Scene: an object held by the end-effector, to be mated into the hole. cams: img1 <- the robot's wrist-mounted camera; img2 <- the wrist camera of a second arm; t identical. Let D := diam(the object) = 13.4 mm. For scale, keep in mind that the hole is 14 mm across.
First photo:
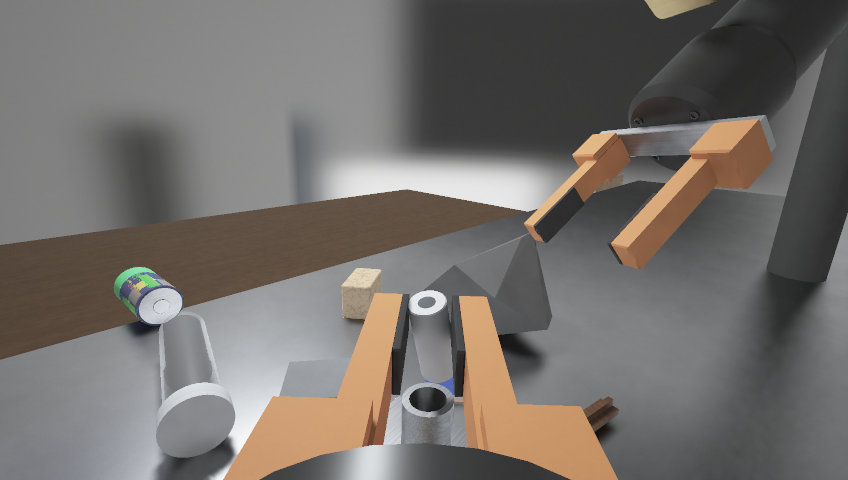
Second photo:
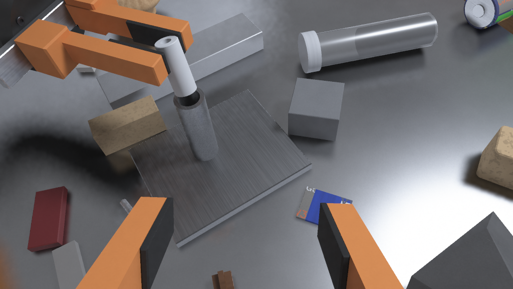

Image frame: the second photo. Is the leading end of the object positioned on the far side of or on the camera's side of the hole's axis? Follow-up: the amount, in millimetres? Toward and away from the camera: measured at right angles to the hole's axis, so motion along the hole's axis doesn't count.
camera's side, 4.7 mm

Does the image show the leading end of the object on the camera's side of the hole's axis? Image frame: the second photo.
yes

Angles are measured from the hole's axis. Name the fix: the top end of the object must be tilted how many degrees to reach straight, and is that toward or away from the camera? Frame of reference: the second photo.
17 degrees toward the camera

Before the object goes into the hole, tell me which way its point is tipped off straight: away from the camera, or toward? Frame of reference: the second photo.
Toward
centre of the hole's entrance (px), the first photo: [428, 398]
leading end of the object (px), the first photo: [438, 368]
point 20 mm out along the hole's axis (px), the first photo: [429, 351]
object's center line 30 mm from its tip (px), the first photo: [427, 305]
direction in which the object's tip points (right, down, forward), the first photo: [0.13, 0.86, 0.49]
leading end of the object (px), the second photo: [185, 90]
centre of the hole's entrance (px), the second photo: [188, 97]
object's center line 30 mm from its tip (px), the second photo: [166, 43]
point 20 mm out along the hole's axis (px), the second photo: [181, 74]
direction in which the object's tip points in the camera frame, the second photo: [0.23, 0.74, 0.63]
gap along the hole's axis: 11.3 mm
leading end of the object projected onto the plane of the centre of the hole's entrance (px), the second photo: [190, 103]
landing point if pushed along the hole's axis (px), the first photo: [437, 394]

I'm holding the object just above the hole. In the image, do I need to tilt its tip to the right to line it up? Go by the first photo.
No

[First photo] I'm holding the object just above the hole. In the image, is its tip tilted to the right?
Yes

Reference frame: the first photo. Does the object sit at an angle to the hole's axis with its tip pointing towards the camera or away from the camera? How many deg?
away, 15°

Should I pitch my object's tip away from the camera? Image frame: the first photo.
No.
